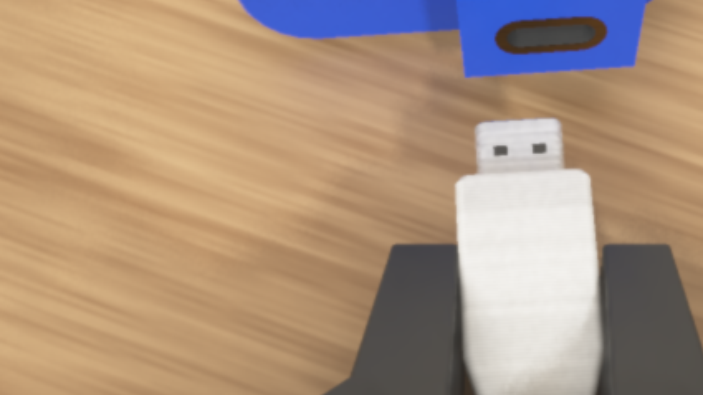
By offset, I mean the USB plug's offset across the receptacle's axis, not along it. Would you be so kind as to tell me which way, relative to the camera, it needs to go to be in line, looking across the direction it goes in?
Toward the camera
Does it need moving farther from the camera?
No.
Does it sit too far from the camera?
Yes.
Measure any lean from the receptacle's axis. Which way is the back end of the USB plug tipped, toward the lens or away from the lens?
Away from the lens
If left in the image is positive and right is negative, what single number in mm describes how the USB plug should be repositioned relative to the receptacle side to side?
-4.0 mm
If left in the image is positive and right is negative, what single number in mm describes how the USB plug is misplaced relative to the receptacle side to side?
+4.0 mm
